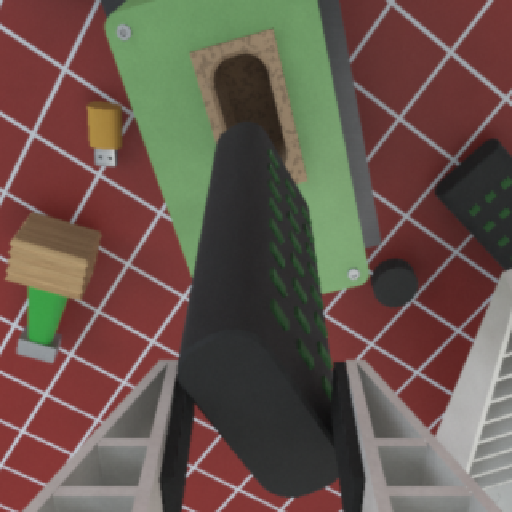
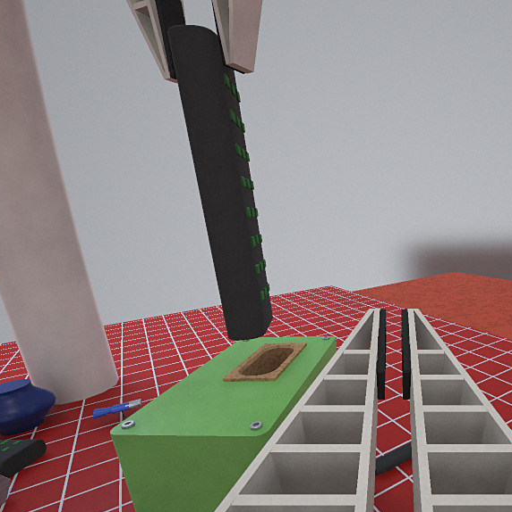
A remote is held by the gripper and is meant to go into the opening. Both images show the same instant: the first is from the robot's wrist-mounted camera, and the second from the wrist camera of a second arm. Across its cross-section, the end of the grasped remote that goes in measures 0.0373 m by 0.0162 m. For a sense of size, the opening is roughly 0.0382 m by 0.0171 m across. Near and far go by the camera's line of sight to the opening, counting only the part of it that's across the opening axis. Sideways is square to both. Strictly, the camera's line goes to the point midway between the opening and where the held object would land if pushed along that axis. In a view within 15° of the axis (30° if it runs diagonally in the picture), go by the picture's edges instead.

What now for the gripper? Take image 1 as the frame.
Twist the remote 16 degrees clockwise, as seen from its rear end. Move the remote 4.1 mm left and 12.0 mm toward the camera. Then slide it straight in.

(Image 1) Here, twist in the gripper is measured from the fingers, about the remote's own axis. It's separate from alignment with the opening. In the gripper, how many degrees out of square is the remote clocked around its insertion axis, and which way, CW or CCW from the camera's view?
30° CCW

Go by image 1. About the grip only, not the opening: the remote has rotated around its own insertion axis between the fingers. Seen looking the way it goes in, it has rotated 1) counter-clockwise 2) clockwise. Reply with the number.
1
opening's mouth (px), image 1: [251, 120]
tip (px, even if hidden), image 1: [263, 182]
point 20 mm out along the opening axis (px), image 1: [250, 139]
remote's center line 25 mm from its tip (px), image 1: [263, 214]
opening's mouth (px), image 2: [269, 358]
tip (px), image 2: [252, 327]
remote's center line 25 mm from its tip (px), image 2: [243, 276]
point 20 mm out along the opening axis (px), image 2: [263, 323]
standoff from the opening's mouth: 21.6 mm
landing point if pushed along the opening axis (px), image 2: [259, 368]
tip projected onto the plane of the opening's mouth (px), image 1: [263, 159]

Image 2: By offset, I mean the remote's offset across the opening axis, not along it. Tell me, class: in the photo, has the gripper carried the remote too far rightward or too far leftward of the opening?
It has carried it too far leftward.

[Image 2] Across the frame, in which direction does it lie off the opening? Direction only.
left
